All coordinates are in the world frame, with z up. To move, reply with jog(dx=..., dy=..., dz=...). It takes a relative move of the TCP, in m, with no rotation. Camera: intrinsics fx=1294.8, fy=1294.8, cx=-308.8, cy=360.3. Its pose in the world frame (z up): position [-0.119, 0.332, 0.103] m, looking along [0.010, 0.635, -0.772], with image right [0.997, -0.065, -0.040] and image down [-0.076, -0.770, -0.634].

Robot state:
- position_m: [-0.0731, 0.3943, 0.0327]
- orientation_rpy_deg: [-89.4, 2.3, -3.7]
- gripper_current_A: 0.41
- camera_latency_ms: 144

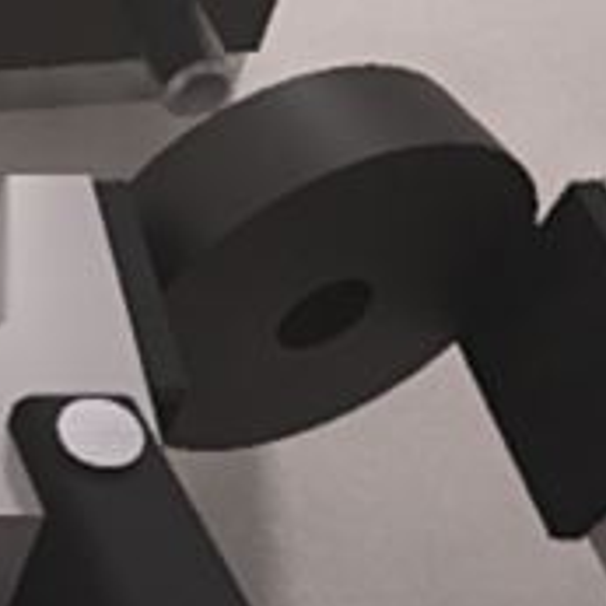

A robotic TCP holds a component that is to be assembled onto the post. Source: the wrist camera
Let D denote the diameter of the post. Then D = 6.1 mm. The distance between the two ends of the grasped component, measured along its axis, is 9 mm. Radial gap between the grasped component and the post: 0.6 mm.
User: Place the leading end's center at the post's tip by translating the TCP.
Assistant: jog(dx=0.0005, dy=0.0160, dz=0.0004)
